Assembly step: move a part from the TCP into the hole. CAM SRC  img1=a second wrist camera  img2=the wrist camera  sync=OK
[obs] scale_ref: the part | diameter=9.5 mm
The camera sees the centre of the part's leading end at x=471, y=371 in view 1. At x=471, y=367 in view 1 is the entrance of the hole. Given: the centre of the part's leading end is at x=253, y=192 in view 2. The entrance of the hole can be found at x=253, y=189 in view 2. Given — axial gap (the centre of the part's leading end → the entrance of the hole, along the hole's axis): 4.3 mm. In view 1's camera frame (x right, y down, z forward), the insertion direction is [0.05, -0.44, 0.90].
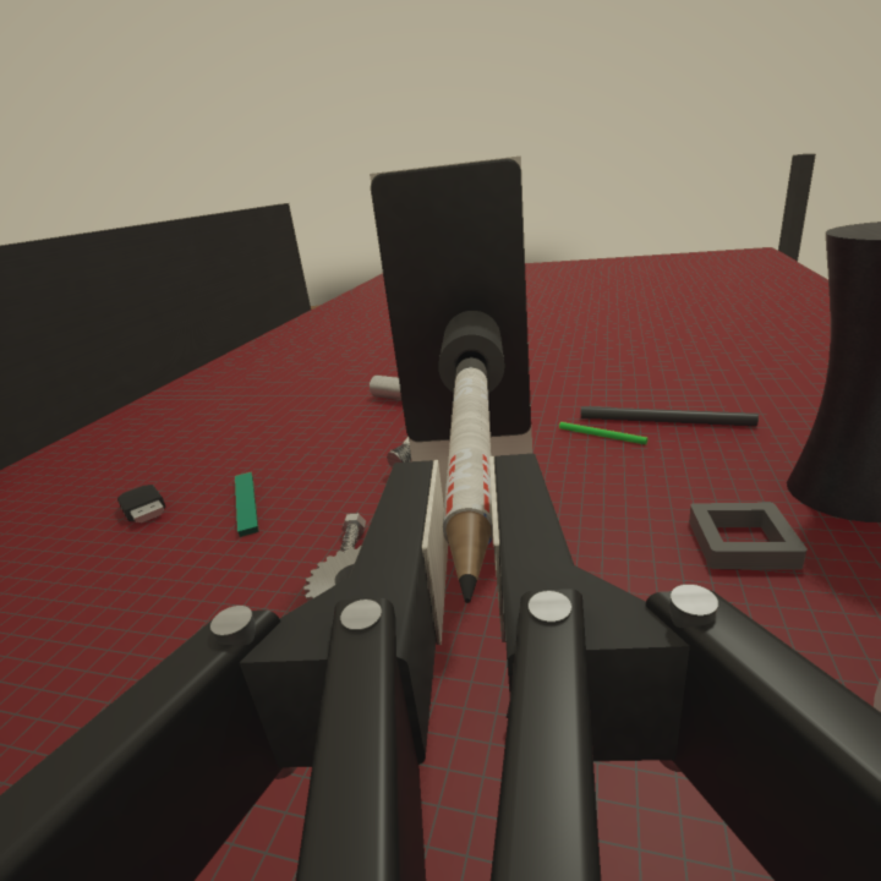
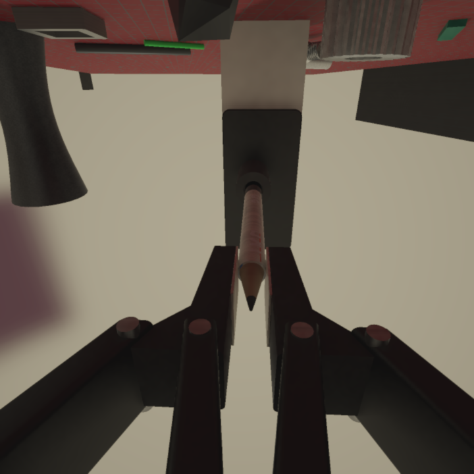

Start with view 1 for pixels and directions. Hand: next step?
It's lined up and straight, so guide it straight in.
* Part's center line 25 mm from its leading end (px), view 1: x=470, y=401
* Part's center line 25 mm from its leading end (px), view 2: x=253, y=207
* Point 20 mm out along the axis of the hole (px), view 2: x=253, y=201
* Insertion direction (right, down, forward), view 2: [0.04, -0.45, 0.89]
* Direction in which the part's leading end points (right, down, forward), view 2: [0.05, -0.45, 0.89]
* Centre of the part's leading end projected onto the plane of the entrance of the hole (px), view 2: x=253, y=189
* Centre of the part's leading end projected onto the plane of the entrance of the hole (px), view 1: x=471, y=367
